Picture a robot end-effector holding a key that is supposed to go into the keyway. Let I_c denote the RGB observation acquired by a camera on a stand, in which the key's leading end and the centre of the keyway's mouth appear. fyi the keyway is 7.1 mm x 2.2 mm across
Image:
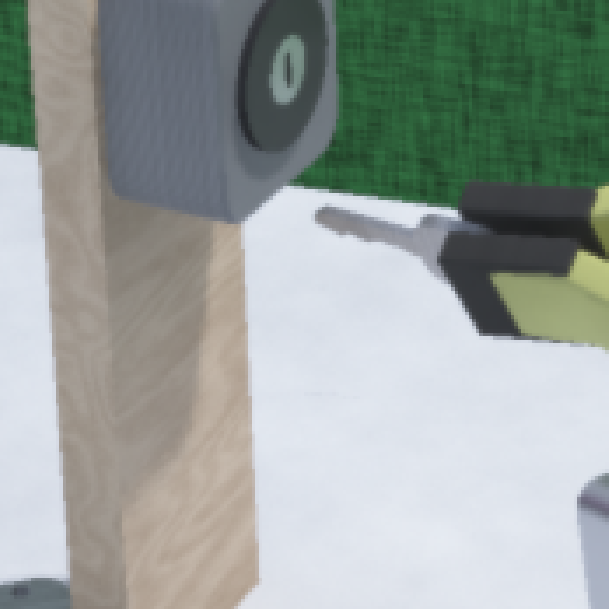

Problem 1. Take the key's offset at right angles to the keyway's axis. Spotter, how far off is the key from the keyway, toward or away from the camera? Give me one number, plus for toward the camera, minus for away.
-14.9 mm
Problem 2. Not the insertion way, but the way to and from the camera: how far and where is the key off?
14.9 mm too far from the camera
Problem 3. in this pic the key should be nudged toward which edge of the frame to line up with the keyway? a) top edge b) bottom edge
a
